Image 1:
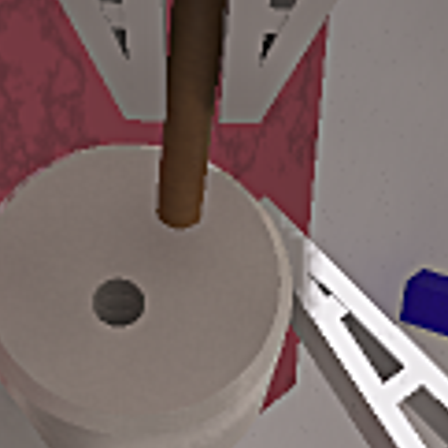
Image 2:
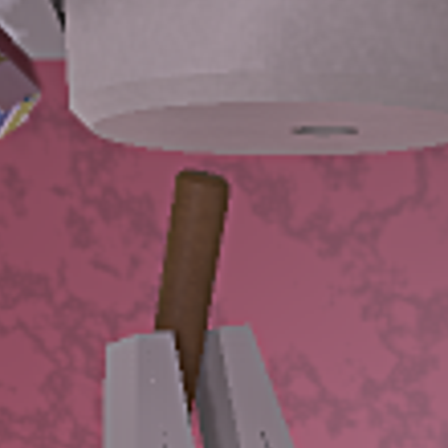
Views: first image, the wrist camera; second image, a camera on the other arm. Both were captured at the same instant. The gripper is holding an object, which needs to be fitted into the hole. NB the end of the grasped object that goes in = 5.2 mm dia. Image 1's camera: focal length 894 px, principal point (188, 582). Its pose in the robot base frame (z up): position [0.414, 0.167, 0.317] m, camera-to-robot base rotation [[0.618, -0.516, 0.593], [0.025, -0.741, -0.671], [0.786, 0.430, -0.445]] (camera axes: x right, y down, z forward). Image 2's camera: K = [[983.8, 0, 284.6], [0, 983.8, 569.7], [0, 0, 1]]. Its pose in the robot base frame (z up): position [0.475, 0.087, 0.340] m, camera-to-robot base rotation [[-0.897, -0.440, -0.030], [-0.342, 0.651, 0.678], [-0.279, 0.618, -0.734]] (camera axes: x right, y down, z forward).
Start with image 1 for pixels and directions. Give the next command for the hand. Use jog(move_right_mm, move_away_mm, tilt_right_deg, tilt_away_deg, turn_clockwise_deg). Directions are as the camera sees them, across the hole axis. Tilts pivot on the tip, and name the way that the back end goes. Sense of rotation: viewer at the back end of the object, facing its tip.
jog(-6.8, -9.1, -2, -16, 0)

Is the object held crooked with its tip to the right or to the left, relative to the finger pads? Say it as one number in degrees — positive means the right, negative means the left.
-4

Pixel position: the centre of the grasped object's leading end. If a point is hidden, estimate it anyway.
(178, 217)

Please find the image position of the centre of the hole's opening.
(118, 302)

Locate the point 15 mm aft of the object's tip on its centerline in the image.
(190, 92)

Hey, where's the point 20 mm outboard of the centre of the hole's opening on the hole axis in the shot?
(113, 191)

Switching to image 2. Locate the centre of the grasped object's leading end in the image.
(204, 174)

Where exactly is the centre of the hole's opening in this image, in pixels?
(323, 130)

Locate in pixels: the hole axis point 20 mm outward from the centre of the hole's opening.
(321, 358)

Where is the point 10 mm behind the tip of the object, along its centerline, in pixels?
(187, 281)

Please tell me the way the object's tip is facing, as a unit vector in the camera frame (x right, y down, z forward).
[0.20, -0.87, -0.46]

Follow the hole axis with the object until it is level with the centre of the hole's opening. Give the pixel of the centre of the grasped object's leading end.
(203, 135)

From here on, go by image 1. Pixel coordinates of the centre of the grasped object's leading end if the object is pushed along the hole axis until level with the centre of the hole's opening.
(177, 234)
